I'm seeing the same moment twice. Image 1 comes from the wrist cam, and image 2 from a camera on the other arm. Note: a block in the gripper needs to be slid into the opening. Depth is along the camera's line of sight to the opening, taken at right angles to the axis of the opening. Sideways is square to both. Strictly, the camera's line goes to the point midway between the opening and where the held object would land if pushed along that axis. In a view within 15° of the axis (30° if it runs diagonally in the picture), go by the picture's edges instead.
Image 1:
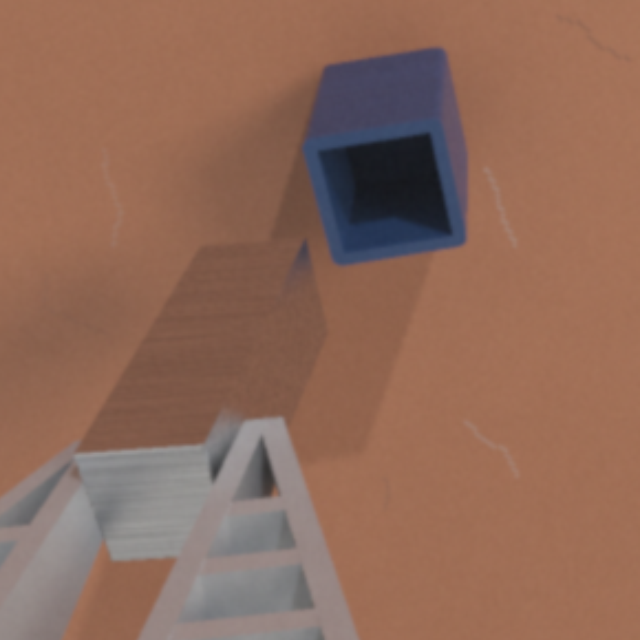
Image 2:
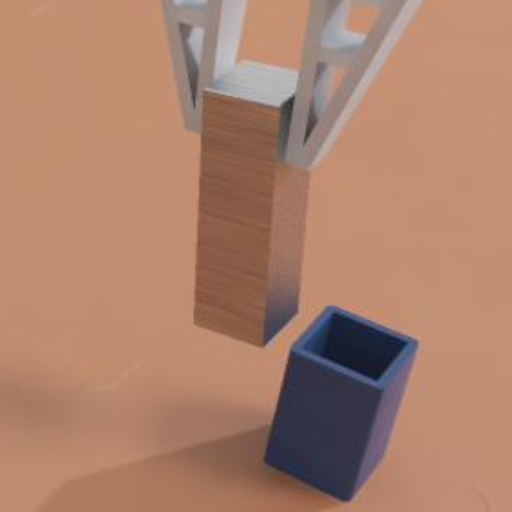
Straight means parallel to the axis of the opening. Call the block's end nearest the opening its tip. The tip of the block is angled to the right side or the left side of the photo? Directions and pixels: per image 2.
It is angled to the right side.

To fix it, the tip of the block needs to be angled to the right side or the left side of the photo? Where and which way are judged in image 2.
It needs to be angled to the left side.

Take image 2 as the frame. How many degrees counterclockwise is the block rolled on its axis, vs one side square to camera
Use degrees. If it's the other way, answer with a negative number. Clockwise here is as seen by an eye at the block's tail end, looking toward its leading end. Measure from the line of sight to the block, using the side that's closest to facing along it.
-26

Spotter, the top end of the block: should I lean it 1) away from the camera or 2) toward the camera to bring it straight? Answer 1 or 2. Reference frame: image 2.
2

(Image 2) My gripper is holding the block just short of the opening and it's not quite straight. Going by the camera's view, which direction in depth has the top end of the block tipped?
Away from the camera
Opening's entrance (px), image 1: (386, 194)
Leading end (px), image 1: (265, 288)
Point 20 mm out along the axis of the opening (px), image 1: (378, 256)
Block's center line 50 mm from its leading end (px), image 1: (161, 495)
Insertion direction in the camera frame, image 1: [-0.08, -0.51, 0.85]
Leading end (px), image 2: (245, 319)
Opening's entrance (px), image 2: (354, 345)
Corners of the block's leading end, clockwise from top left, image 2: (193, 325), (230, 291), (298, 313), (262, 349)
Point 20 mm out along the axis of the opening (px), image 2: (377, 263)
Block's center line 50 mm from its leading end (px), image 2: (260, 91)
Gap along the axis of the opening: 2.8 mm
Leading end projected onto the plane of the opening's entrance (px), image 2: (243, 330)
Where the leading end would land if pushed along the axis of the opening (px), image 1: (268, 279)

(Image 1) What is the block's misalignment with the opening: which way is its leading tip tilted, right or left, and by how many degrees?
Right, 6 degrees

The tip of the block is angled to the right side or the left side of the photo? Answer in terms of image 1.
It is angled to the right side.

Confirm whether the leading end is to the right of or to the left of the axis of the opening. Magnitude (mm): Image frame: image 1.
Left, 13.5 mm

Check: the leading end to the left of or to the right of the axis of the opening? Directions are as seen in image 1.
Left
